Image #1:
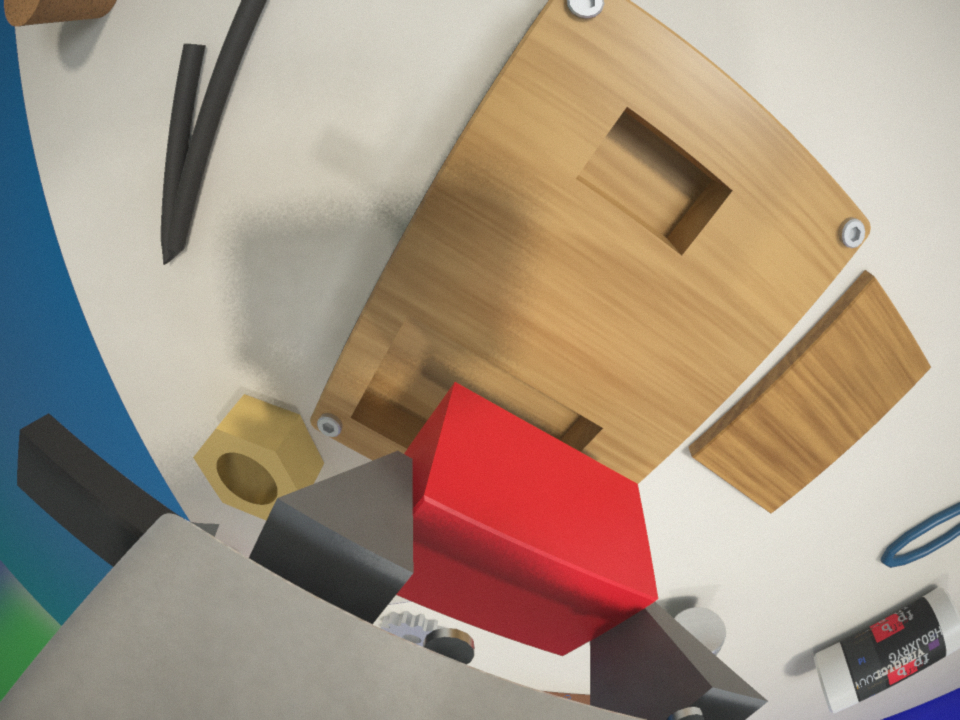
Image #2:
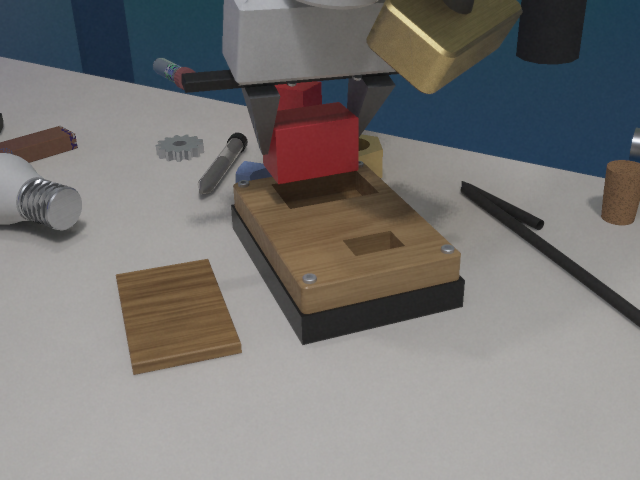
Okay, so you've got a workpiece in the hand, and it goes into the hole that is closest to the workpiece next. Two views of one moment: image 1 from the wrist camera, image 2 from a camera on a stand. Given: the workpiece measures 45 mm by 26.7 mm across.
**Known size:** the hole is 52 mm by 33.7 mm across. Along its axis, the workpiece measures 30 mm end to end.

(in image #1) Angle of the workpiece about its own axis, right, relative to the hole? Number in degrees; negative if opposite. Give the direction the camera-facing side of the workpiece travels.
0
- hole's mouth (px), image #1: [472, 424]
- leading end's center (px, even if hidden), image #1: [516, 476]
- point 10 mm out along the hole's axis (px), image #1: [467, 451]
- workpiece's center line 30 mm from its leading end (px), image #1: [507, 595]
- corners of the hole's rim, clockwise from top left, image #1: [408, 314], [603, 428], [523, 508], [350, 417]
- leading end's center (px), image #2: [310, 168]
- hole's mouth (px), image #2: [324, 188]
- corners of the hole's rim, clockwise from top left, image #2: [271, 184], [355, 169], [379, 192], [290, 209]
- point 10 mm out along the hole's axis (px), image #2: [324, 172]
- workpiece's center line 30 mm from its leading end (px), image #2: [308, 115]
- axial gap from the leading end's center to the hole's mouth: 16.3 mm
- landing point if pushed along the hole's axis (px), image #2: [311, 195]
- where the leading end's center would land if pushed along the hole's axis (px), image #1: [519, 428]
